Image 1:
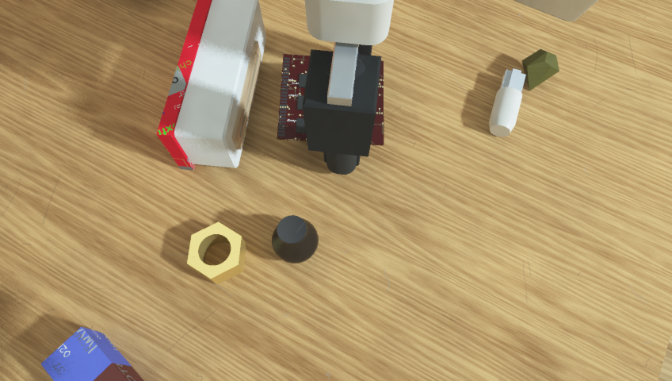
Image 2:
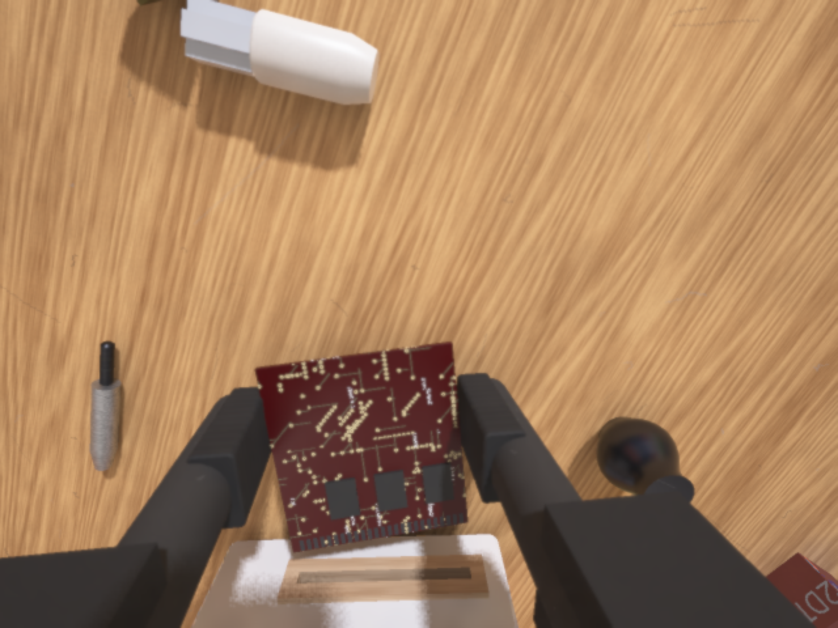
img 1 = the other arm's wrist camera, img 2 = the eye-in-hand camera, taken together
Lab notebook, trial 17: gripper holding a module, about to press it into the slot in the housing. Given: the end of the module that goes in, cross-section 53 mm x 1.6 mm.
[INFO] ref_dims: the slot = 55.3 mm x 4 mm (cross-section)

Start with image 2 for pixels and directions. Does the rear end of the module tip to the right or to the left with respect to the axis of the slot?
left
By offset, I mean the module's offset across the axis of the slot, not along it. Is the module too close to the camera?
Yes.
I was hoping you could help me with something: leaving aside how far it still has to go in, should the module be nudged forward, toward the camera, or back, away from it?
back
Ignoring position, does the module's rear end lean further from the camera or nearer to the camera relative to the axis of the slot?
further
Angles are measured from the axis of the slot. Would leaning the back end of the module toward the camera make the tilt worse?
No
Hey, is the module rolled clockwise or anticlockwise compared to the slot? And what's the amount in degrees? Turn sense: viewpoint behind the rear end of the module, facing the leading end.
anticlockwise, 5°
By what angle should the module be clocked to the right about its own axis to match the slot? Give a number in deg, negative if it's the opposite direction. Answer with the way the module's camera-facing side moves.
-5
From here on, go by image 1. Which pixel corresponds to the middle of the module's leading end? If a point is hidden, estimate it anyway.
(280, 95)
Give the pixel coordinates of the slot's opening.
(249, 94)
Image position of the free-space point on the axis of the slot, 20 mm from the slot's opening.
(284, 97)
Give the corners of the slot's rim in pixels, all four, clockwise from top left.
(257, 52), (258, 57), (240, 138), (239, 134)
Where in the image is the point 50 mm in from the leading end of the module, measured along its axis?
(368, 101)
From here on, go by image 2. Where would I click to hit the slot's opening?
(384, 575)
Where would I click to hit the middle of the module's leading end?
(382, 535)
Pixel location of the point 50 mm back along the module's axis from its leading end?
(359, 383)
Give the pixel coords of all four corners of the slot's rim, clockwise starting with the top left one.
(299, 571), (469, 567), (471, 578), (296, 583)
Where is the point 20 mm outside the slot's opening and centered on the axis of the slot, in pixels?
(382, 527)
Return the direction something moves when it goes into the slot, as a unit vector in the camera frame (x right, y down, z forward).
[0.01, 0.94, 0.33]
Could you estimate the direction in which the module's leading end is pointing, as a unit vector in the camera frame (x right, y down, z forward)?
[0.10, 0.97, 0.24]
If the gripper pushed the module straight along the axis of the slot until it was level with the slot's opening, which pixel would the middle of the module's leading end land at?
(384, 578)
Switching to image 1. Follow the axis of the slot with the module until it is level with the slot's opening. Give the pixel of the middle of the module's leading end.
(249, 92)
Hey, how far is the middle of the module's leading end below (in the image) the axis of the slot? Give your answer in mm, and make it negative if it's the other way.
-1
